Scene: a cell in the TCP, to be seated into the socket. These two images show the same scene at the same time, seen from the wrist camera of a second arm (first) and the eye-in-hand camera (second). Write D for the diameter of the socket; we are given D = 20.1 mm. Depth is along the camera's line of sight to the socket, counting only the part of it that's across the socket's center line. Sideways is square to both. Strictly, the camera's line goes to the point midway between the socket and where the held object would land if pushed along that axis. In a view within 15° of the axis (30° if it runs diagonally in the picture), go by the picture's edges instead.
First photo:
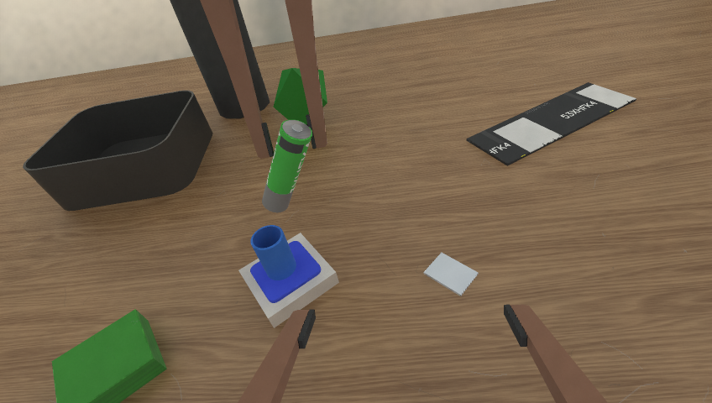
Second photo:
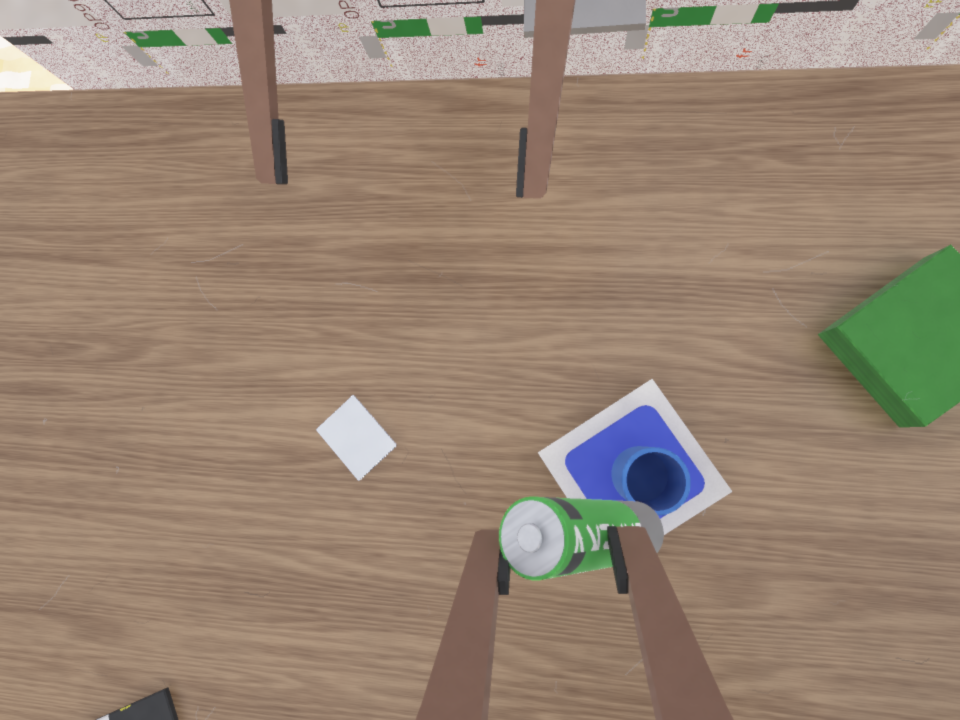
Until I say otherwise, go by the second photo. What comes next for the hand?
Swing the cell's rear end 28° to the right and 6° toward the bottom of the picture, pivoting on its leading end. Shift the cell 1.00 cm to the right and 1.43 cm toward the top of the picture. Then push it straight in.
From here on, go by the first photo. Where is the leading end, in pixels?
(275, 202)
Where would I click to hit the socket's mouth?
(266, 236)
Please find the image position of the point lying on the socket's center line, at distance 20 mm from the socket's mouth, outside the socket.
(257, 216)
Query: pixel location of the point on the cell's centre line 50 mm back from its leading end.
(291, 149)
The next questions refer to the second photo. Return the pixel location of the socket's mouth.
(656, 481)
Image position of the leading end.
(635, 531)
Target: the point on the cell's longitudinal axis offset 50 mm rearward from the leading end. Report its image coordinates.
(562, 535)
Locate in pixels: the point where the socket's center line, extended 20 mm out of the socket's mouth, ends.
(667, 485)
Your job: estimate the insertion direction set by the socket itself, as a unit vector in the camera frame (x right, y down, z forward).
[0.13, 0.14, 0.98]
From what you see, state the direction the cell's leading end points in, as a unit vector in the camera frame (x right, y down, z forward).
[0.58, 0.21, 0.79]
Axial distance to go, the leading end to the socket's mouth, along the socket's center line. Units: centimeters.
1.77 cm
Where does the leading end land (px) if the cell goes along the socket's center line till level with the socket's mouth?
(628, 523)
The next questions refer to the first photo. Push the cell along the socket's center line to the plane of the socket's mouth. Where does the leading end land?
(282, 220)
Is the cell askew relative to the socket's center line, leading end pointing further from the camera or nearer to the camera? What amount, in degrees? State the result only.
Further, 17°
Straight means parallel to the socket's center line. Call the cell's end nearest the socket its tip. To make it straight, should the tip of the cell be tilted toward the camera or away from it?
The tip should be tilted 17° toward the camera.
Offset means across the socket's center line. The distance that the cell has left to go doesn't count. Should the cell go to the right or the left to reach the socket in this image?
The left
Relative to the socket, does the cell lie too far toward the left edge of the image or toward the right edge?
It lies too far toward the right edge.
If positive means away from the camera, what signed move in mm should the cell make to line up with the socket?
-9.5 mm
